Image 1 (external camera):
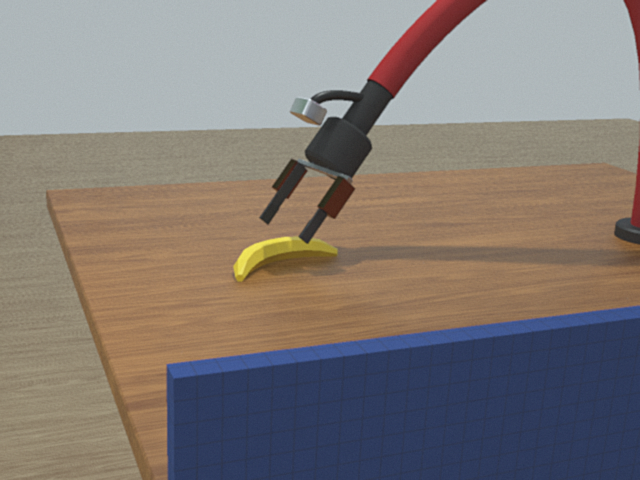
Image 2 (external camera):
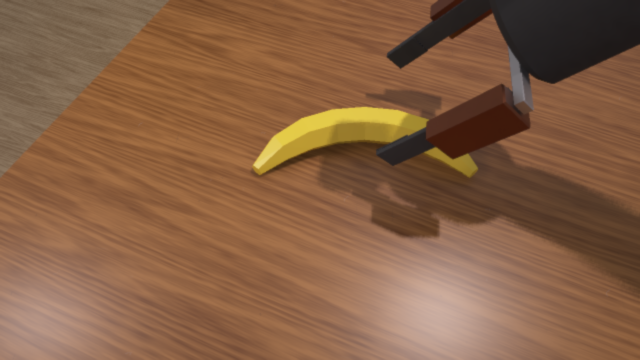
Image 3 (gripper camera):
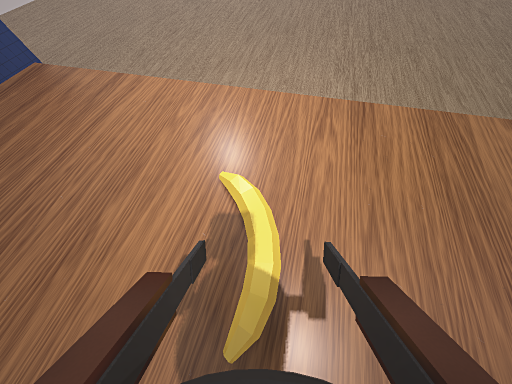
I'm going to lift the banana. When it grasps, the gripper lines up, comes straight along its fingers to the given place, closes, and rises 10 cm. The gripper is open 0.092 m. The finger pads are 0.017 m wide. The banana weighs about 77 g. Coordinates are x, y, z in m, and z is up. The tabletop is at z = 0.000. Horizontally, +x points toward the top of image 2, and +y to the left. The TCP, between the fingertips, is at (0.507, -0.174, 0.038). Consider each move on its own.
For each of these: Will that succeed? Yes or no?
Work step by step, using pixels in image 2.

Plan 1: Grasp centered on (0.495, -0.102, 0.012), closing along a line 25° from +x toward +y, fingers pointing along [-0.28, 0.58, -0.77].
Open fingertips: (274, 100) and (320, 185)
Their height above the table: 0.012 m
Way in: clear.
The fingers overlap it by 0.025 m from their tips.
Width at the pads: 0.028 m
Once gripped, the pads press on it head-on.
Weight: about 77 g
Center of mass: (364, 134)
The pads can hold that.
Answer: Yes

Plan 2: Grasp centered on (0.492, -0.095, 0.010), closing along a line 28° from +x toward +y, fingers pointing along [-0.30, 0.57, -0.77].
Open fingertips: (263, 105) and (312, 189)
Their height above the table: 0.010 m
Way in: clear.
The fingers overlap it by 0.027 m from their tips.
Width at the pads: 0.027 m
Once gripped, the pads press on it about 10° from head-on.
Weight: about 77 g
Center of mass: (364, 134)
The pads can hold that.
Answer: Yes

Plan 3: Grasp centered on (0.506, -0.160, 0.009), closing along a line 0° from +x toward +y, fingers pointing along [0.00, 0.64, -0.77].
Open fingertips: (370, 179) and (364, 89)
Their height above the table: 0.009 m
Way in: clear.
The fingers overlap it by 0.029 m from their tips.
Width at the pads: 0.031 m
Once gripped, the pads press on it about 5° from head-on.
Weight: about 77 g
Center of mass: (364, 134)
The pads can hold that.
Answer: Yes
